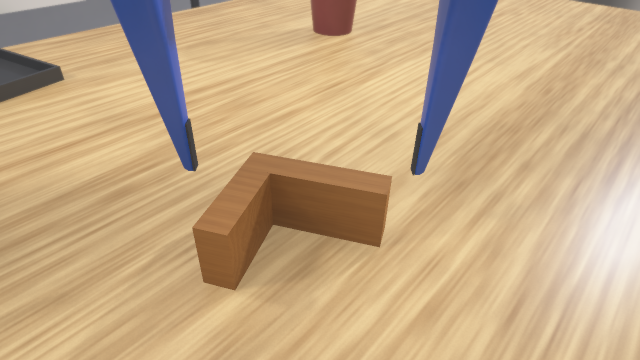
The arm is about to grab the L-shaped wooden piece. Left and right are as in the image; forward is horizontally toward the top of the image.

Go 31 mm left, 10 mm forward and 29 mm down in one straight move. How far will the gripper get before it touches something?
About 12 mm
